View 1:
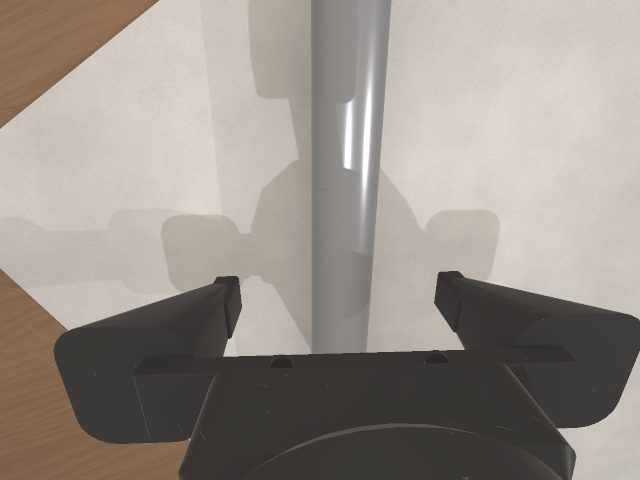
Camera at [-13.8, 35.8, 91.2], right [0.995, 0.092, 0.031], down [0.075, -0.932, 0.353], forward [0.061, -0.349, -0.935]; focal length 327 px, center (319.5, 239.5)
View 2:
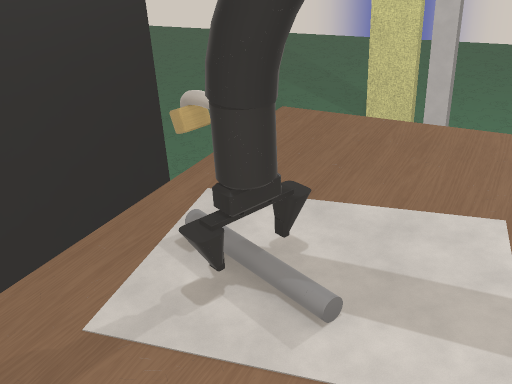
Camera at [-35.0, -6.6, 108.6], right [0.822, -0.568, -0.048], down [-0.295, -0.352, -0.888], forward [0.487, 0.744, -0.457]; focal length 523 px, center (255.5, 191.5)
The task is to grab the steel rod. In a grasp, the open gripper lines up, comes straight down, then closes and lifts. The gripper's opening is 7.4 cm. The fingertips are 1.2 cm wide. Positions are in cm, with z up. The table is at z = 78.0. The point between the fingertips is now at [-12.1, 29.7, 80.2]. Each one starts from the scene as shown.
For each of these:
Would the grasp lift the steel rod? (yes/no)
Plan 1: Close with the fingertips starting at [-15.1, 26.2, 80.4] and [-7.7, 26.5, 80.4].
no
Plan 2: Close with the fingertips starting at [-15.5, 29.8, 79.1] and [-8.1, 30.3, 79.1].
yes
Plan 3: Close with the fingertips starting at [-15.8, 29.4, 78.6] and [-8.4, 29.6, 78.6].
yes
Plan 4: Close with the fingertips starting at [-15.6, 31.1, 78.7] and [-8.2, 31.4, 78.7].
yes
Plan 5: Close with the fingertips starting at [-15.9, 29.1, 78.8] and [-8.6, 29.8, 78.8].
yes
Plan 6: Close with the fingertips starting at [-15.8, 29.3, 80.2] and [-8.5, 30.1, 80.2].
no
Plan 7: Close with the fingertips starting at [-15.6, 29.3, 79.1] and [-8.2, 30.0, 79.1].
yes
